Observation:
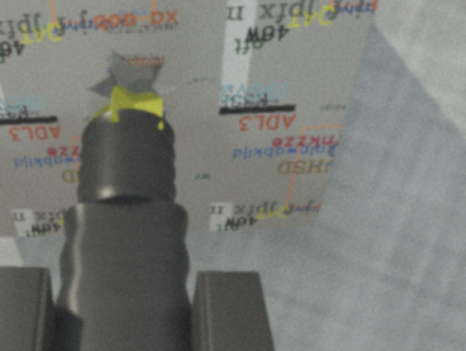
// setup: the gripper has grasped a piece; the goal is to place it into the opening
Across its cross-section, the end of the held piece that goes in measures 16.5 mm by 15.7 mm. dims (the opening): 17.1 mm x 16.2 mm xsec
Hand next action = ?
It's lined up and straight, so slide it straight in.
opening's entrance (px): [129, 89]
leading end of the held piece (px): [129, 107]
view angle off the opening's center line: 36°
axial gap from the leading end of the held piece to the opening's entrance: 5.9 mm
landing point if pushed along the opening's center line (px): [129, 89]
